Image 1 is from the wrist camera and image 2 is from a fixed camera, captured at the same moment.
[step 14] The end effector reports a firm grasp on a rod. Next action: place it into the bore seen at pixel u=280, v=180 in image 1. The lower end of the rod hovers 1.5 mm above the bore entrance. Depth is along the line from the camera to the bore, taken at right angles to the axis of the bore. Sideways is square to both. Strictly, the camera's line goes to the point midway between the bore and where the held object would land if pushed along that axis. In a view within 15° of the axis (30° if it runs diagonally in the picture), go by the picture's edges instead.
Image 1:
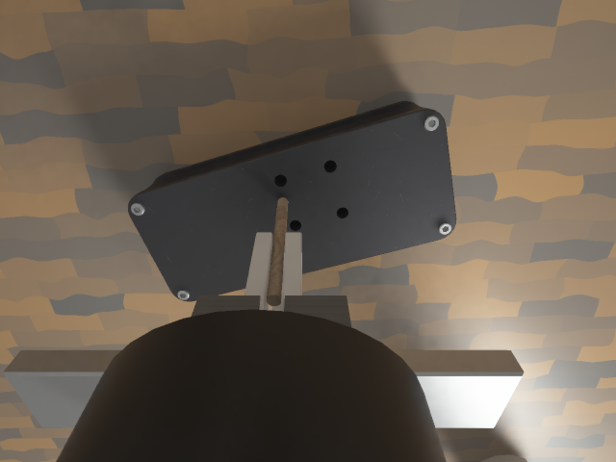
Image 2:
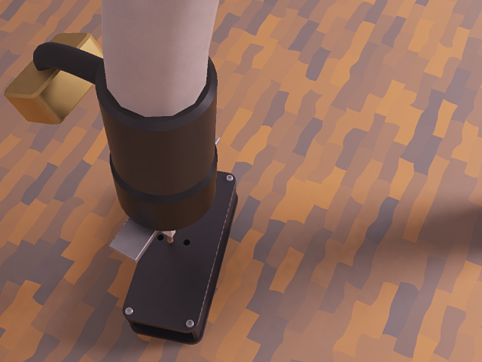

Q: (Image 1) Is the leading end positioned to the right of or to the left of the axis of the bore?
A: Right
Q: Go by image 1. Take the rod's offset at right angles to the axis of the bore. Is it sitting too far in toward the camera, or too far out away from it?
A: Too far out away from it
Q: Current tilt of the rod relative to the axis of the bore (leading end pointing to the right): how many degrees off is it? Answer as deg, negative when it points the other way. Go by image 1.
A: -1
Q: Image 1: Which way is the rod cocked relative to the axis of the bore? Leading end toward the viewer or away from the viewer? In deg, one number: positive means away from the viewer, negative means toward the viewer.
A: -7
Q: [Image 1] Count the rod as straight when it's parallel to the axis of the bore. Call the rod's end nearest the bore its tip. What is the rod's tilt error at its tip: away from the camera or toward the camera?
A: The tip is off by 7° toward the camera.
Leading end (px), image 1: [282, 202]
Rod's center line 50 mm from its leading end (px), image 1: [275, 284]
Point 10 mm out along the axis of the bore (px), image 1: [279, 188]
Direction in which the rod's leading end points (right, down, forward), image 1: [0.00, -0.54, 0.84]
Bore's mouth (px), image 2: [160, 237]
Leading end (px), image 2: [170, 240]
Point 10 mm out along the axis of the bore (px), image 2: [158, 231]
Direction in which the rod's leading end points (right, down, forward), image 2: [-0.06, 0.47, 0.88]
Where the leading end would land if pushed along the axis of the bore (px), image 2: [170, 241]
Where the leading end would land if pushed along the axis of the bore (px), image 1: [283, 200]
